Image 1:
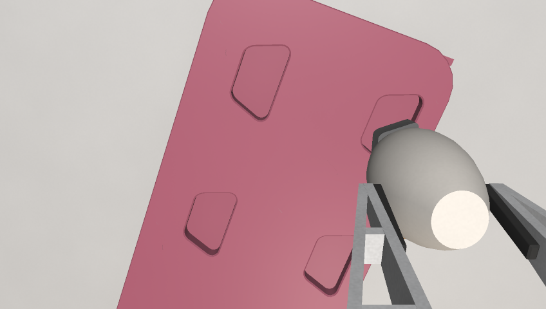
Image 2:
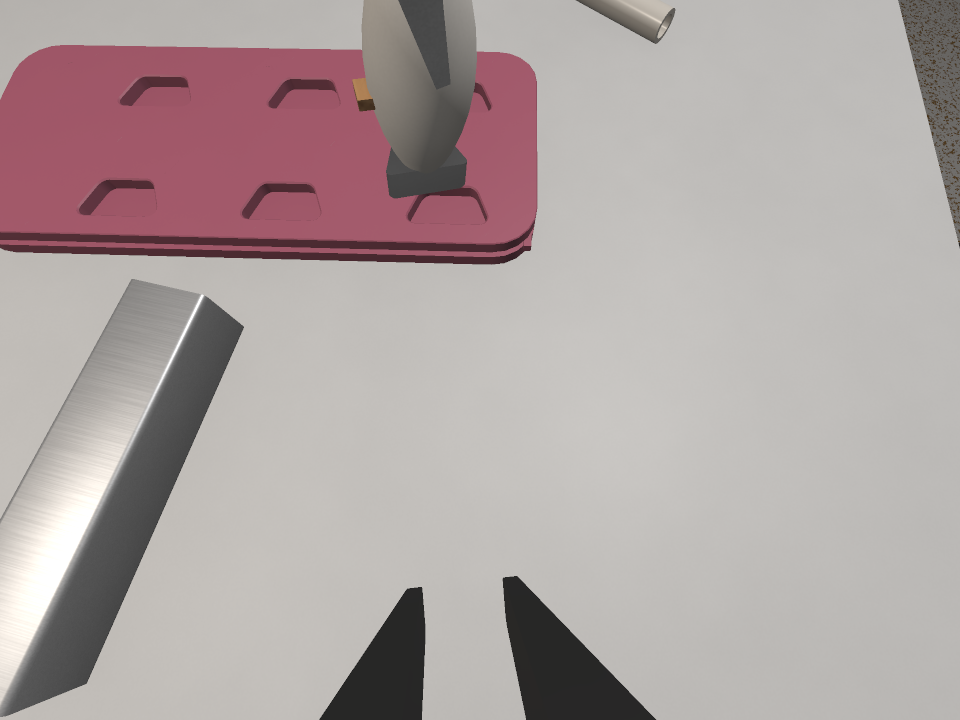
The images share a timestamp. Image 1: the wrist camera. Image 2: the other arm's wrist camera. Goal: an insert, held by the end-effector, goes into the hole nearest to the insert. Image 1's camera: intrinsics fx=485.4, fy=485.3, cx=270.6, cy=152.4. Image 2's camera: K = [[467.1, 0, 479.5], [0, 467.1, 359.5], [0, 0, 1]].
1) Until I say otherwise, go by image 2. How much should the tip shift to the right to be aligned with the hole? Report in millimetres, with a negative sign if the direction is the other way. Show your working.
Tip at (424, 178), hole at (447, 204)
Gap along the axis ≈ 15.0 mm
Pushed straight in, it lands at (428, 204)
Its miss has a component of 19.0 px to the left
Scale that way ≈ 2.41 px/mm
Offset = 19.0 / 2.41 = 7.9 mm
Answer: 7.9
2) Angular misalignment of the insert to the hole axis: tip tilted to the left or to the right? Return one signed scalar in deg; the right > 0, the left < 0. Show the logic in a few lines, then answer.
Tip at (424, 178)
30 mm back along its center line: (422, 113)
If it were straight, that would be at (412, 114)
The difference has a component of 9.6 px to the right
At about 3.09 px/mm, that's 9.6 / 3.09 = 3.1 mm
Its tail end leans asin(3.1 / 30) = 6° that way, so its tip points to the left
Answer: -6
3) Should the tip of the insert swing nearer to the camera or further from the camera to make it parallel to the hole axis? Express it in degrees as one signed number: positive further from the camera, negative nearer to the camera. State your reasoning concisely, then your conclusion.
If it were straight, the insert would be seen about 41° from end-on
It's seen about 42° from end-on
Its tail end leans 42 - 41 = 1° further from the camera, so its tip points nearer to the camera
Answer: 1
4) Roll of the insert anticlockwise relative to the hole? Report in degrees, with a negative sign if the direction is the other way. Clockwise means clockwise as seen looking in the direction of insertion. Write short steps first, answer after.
Across its tip, its midline runs from (389, 184) to (458, 173)
Matched to the hole, that would run from (388, 175) to (459, 182)
So it's rolled about 18° anticlockwise
Answer: 18
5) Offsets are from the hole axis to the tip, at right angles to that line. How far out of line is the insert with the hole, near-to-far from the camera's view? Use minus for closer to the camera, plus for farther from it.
+1.4 mm
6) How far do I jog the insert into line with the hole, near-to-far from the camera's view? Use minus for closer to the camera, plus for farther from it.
-1.4 mm
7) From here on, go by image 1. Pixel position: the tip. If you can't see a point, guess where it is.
(388, 154)
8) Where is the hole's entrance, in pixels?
(389, 127)
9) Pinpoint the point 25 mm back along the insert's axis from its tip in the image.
(403, 168)
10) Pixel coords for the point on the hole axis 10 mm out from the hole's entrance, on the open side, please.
(394, 133)
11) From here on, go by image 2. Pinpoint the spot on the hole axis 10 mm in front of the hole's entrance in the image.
(445, 188)
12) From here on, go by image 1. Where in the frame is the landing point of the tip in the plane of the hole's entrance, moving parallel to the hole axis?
(382, 144)
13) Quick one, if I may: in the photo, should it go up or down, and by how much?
Up, 7.5 mm
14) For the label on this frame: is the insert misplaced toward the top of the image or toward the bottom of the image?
Bottom
